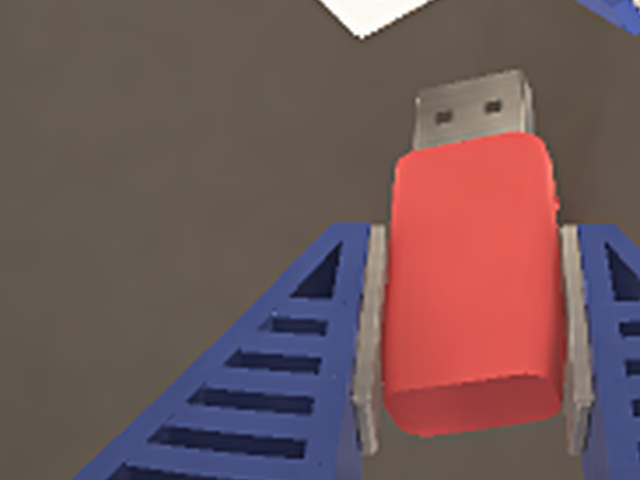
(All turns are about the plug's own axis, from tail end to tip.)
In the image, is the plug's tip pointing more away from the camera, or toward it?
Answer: away

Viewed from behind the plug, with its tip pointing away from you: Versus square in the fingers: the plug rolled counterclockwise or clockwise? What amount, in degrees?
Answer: 16° counterclockwise

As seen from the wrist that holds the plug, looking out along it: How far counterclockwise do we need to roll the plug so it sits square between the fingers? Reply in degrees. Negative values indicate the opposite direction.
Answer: -16

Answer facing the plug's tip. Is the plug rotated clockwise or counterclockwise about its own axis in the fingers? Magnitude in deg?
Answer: 16° clockwise

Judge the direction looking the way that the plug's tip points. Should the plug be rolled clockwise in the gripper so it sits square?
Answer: yes
